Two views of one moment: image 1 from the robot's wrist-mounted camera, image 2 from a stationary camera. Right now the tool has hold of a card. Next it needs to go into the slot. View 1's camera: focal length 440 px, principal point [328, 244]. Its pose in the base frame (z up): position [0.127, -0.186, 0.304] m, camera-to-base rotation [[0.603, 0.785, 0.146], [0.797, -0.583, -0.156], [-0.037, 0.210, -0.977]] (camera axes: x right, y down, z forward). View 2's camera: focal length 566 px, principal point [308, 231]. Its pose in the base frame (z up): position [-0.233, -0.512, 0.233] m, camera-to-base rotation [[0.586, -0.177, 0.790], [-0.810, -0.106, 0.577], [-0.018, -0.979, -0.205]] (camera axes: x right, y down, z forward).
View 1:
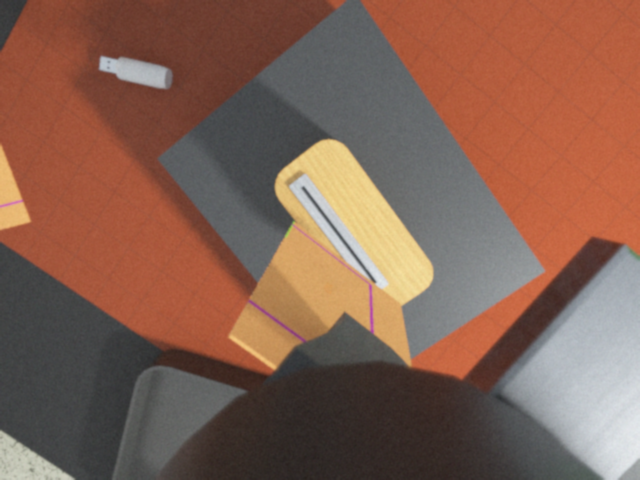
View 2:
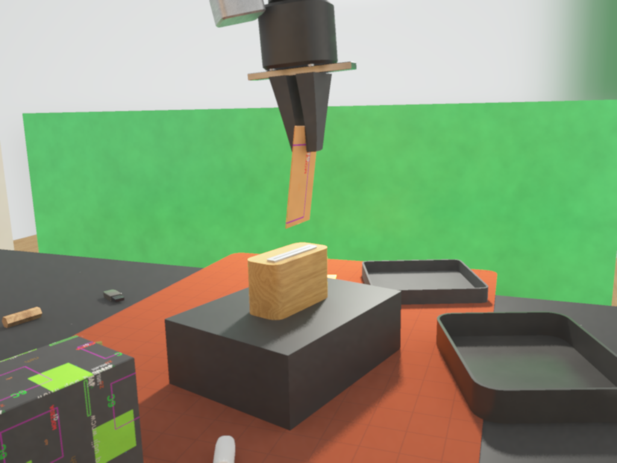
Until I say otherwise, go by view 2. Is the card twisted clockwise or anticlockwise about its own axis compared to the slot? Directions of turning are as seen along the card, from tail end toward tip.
anticlockwise
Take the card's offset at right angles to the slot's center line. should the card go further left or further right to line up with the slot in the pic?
further left
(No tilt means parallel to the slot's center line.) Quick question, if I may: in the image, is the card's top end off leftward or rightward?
It is off 6.6° rightward.
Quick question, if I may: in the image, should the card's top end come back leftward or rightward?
It should come back 6.6° leftward.
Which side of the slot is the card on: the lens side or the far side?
the far side
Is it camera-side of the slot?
No.
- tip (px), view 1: [347, 263]
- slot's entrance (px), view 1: [339, 236]
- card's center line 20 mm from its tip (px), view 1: [345, 284]
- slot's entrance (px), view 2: [292, 252]
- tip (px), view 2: [298, 223]
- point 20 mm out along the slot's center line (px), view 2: [292, 230]
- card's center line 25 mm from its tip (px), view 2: [300, 196]
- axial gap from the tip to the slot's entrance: 24.8 mm
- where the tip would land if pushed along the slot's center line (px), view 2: [298, 250]
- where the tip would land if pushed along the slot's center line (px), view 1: [347, 249]
